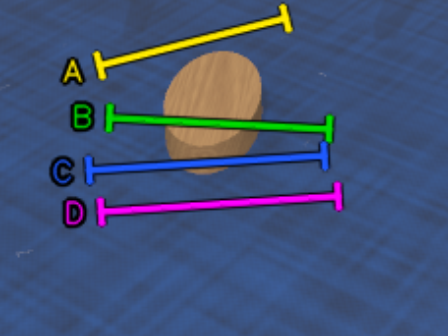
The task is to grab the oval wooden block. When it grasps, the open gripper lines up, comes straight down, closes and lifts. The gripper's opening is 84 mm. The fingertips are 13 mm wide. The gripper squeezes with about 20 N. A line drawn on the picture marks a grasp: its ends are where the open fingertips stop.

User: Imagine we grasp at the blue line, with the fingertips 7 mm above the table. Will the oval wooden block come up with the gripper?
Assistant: No
